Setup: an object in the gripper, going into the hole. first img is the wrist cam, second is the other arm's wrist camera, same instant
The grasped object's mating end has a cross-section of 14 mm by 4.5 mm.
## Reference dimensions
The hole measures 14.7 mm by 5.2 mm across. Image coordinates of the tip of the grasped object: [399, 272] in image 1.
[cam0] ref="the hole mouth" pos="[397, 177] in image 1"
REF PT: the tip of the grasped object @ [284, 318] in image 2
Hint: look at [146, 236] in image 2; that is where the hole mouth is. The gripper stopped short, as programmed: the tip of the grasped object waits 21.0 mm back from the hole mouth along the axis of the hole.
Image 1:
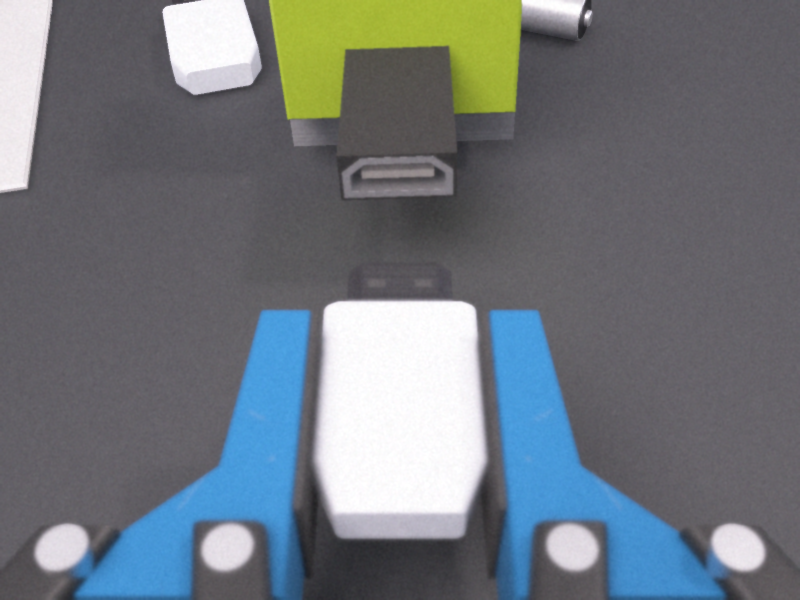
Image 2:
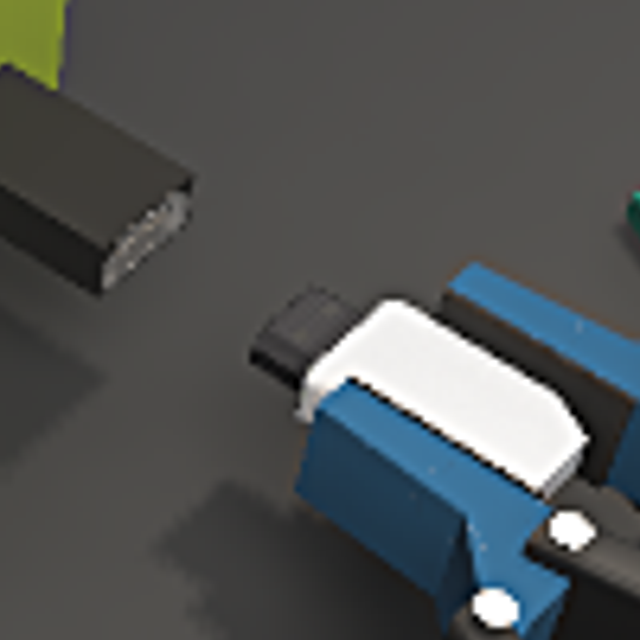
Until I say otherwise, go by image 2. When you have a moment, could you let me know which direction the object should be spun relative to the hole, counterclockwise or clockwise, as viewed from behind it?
Counterclockwise
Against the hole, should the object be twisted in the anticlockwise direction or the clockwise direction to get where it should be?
anticlockwise
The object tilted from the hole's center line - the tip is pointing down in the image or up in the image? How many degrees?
0 deg
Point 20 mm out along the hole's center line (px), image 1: [397, 267]
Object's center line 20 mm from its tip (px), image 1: [399, 388]
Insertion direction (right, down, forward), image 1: [0.00, -0.72, 0.69]
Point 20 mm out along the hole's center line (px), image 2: [275, 315]
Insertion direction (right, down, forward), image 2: [-0.76, -0.53, 0.38]
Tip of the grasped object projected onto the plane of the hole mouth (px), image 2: [148, 234]
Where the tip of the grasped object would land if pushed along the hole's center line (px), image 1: [399, 177]
